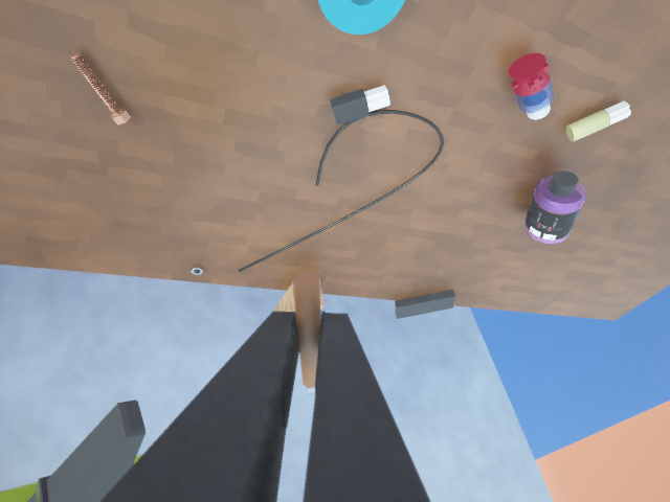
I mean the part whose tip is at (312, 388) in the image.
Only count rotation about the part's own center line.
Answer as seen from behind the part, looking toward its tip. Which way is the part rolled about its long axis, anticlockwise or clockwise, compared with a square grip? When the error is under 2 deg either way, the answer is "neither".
Anticlockwise
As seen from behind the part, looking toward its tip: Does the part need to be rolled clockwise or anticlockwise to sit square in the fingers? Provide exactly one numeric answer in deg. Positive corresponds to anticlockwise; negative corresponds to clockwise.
-10.0
